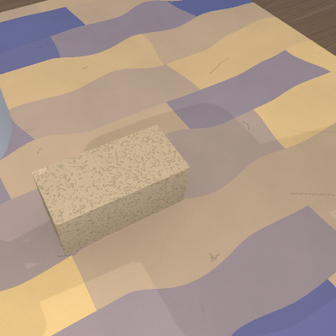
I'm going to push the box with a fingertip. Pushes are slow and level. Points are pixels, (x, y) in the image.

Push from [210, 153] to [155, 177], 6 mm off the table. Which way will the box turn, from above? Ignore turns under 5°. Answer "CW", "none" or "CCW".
none

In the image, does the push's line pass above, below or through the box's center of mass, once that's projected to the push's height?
Through it

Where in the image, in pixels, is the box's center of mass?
[112, 187]

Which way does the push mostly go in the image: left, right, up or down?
left
